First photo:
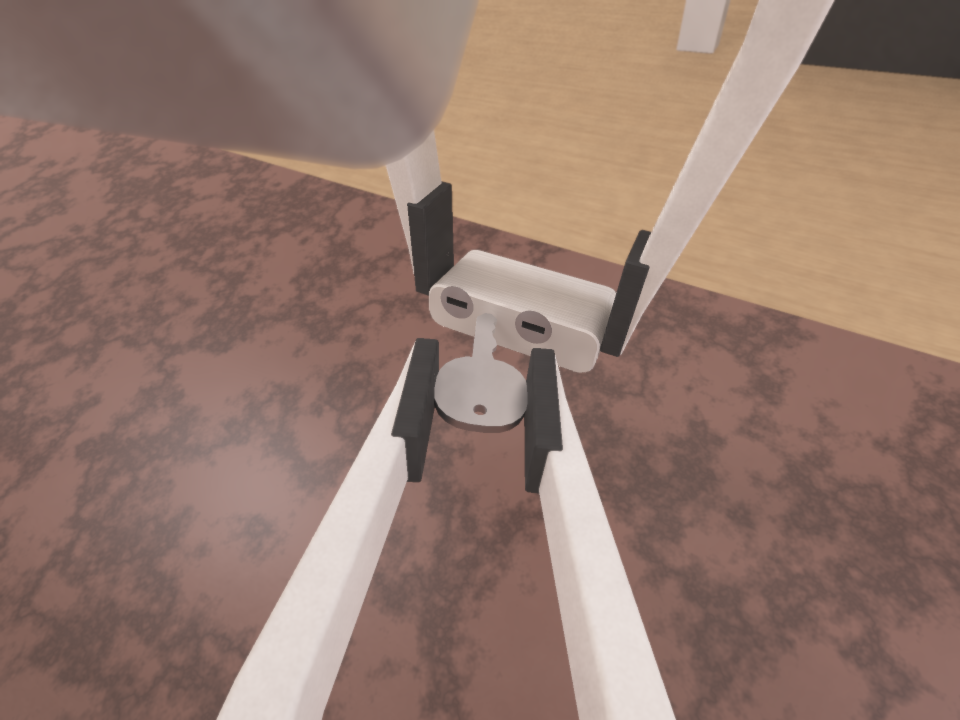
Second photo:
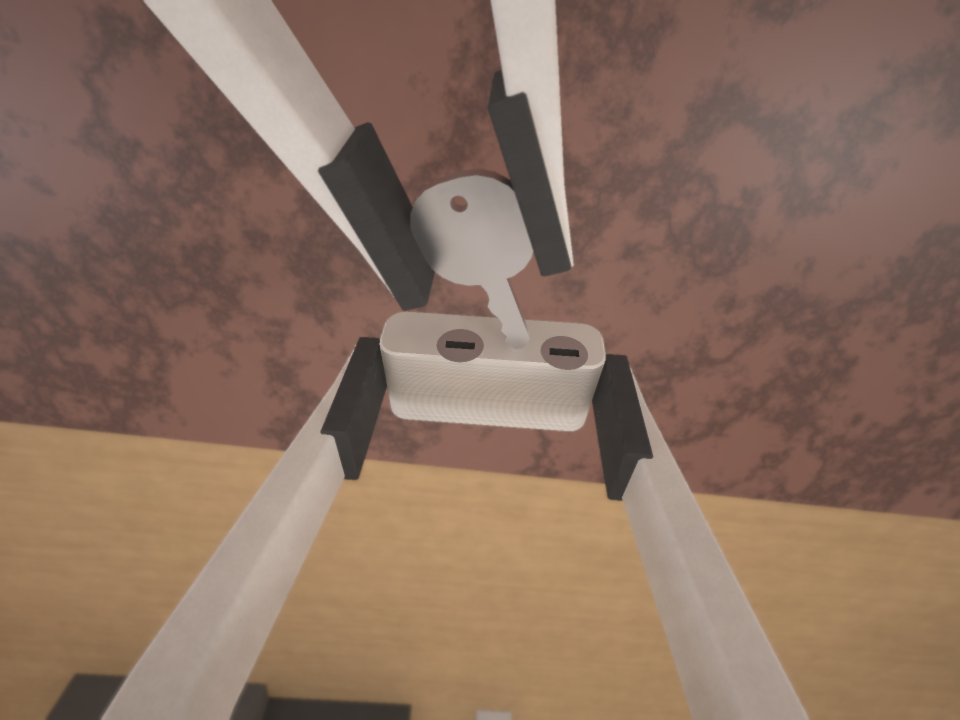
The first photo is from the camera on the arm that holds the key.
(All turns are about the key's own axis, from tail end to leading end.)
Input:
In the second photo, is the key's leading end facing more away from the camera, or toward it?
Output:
Away
